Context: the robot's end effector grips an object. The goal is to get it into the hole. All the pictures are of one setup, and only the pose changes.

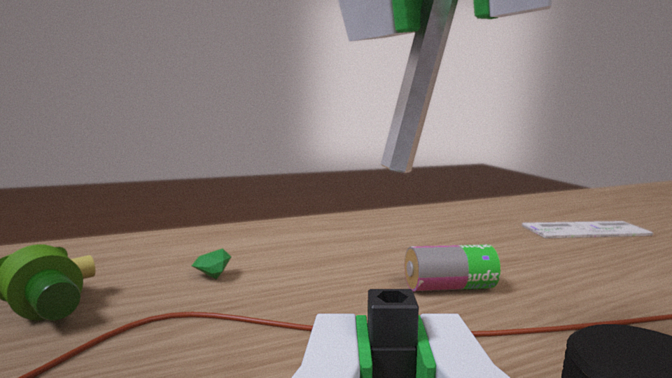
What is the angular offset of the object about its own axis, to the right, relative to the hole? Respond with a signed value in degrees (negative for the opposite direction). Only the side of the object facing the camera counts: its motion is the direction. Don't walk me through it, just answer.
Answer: -1.4
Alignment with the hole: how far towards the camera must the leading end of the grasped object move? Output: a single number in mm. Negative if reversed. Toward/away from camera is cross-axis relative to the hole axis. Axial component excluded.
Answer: +1
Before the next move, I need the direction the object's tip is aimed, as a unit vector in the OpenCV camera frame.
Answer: [-0.23, 0.95, 0.20]
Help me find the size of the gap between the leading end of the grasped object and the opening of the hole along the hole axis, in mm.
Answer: 24 mm

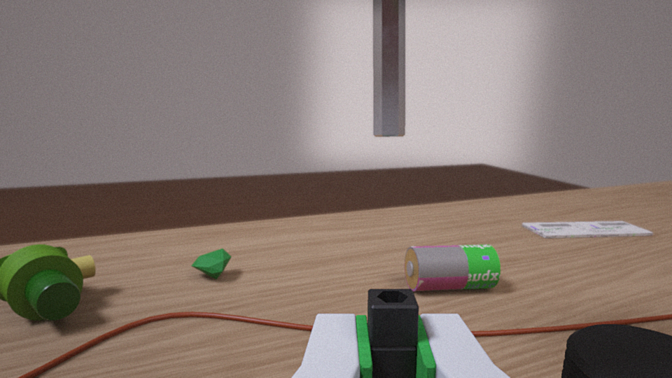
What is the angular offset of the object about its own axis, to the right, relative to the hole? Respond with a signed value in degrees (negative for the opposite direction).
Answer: -2.4
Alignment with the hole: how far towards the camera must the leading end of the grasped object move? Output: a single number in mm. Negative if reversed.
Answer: +1
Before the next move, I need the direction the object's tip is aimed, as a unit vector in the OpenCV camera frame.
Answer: [0.01, 1.00, 0.09]
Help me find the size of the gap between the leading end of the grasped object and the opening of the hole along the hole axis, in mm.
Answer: 30 mm

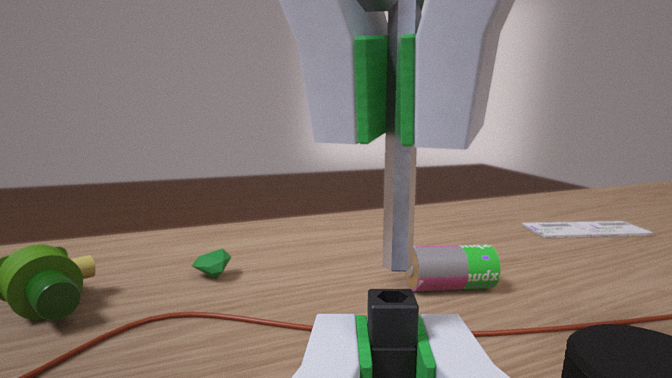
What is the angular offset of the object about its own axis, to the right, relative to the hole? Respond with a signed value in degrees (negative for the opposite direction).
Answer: -0.5
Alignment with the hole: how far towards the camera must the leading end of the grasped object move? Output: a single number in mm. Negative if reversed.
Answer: +1
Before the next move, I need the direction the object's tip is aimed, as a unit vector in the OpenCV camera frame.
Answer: [0.00, 0.98, 0.21]
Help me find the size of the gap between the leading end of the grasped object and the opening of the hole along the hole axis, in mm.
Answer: 5 mm

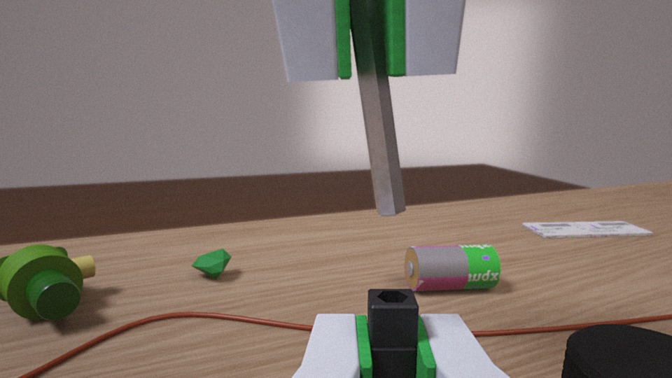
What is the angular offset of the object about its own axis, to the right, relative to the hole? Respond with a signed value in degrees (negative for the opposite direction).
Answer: -21.7
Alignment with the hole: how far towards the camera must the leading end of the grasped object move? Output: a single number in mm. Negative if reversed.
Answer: +3
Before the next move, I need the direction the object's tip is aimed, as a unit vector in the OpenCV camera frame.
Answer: [0.16, 0.97, 0.20]
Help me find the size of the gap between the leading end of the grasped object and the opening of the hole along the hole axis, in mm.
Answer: 15 mm
